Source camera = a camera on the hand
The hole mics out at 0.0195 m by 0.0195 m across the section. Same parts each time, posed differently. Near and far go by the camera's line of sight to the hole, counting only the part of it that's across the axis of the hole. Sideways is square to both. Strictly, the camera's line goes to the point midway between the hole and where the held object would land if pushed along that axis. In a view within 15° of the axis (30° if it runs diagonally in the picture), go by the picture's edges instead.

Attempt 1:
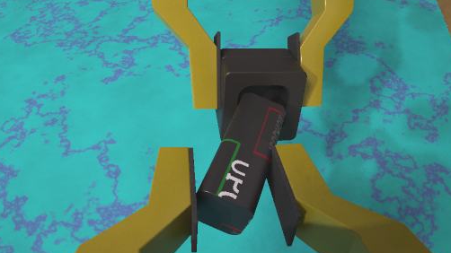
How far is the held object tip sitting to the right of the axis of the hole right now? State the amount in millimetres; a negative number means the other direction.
-2.3

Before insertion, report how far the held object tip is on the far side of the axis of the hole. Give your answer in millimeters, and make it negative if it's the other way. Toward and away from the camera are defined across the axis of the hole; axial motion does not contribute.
-1.5

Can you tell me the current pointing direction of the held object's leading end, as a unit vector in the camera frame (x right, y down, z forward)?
[0.38, -0.50, 0.78]

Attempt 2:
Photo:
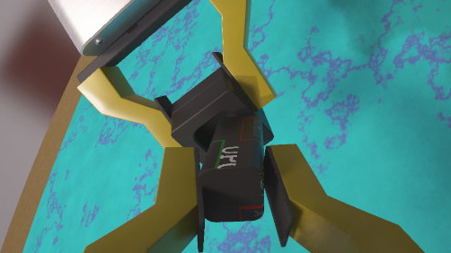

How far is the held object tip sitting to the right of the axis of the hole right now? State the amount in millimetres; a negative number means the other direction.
6.8

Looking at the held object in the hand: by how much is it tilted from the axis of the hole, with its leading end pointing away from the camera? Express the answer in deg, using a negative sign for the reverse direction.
17.0

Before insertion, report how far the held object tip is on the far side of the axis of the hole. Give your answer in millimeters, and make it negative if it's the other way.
-3.1

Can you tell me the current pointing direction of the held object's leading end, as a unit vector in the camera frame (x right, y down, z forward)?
[0.19, -0.14, 0.97]

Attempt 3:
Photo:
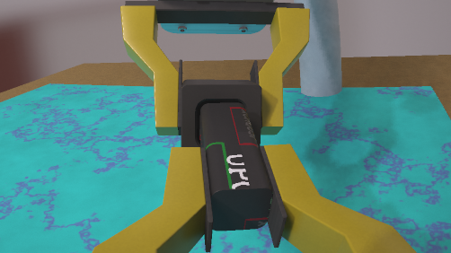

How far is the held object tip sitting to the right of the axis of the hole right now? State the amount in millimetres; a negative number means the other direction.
-0.1

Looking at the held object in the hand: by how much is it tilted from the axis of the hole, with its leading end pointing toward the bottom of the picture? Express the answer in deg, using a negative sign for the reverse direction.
-21.2

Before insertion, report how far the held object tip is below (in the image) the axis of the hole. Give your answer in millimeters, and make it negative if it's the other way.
-1.9

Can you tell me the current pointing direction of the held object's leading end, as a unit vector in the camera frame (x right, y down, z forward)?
[-0.03, -0.38, 0.93]

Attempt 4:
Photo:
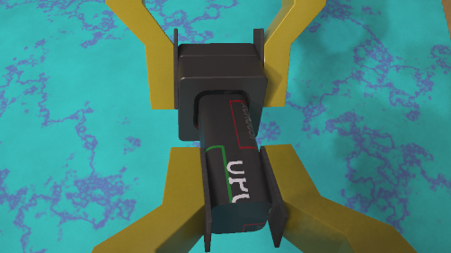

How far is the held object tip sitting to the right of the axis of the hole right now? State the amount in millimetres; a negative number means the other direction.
-0.1

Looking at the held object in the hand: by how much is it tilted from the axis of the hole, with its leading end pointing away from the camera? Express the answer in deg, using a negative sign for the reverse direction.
-0.1

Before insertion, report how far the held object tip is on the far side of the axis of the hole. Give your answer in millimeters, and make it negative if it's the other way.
0.1

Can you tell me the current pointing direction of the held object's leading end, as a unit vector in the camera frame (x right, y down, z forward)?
[-0.05, -0.54, 0.84]

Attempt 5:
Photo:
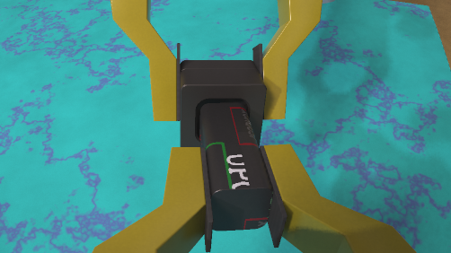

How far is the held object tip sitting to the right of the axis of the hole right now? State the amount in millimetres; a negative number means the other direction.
0.0

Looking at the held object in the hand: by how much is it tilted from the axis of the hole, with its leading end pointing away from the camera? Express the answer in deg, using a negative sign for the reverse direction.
0.0

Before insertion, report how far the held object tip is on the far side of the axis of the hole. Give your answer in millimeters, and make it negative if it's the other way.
0.0

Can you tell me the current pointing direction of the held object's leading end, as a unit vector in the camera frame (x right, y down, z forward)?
[-0.03, -0.38, 0.93]

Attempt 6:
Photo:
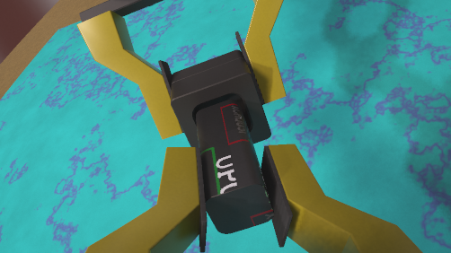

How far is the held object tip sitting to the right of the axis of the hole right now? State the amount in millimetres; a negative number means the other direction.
-0.6

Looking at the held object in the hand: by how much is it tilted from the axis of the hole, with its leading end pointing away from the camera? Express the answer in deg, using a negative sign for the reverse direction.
0.0

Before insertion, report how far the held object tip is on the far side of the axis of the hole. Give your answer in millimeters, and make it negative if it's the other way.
0.3

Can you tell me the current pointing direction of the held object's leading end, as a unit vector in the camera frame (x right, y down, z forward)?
[-0.03, -0.38, 0.93]
